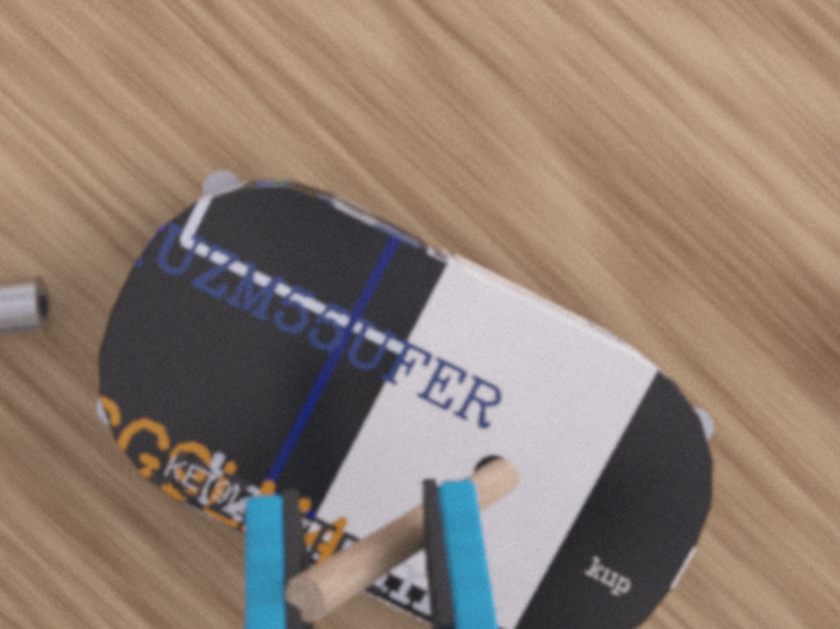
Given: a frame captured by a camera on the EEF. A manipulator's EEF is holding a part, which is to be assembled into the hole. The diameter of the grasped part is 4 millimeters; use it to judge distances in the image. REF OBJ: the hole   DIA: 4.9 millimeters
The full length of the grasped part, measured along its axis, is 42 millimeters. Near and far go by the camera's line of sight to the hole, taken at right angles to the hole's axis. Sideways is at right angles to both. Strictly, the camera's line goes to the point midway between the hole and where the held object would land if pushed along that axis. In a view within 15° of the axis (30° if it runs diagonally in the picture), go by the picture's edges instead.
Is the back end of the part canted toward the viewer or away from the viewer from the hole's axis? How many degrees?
Toward, 14°
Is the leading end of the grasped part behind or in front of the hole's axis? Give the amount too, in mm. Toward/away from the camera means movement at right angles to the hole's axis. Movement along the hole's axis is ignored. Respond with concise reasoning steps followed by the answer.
Tip at (503, 475), hole at (492, 473)
Gap along the axis ≈ 9.1 mm
Pushed straight in, it lands at (493, 453)
Its miss has a component of 18.2 px toward the viewer
Scale that way ≈ 7.86 px/mm
Offset = 18.2 / 7.86 = 2.3 mm
Answer: In front, 2.3 mm
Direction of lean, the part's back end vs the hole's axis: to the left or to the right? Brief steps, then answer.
Tip at (503, 475)
30 mm back along its center line: (375, 555)
If it were straight, that would be at (547, 574)
The difference has a component of 152.1 px to the left
At about 10.74 px/mm, that's 152.1 / 10.74 = 14.2 mm
Its back end leans asin(14.2 / 30) = 28° that way, so its tip points to the right
Answer: Left
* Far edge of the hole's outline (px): (500, 491)
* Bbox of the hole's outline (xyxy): [473, 454, 512, 492]
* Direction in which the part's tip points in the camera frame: [0.54, -0.11, 0.83]
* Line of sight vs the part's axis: 28°
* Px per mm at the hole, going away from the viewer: 7.8
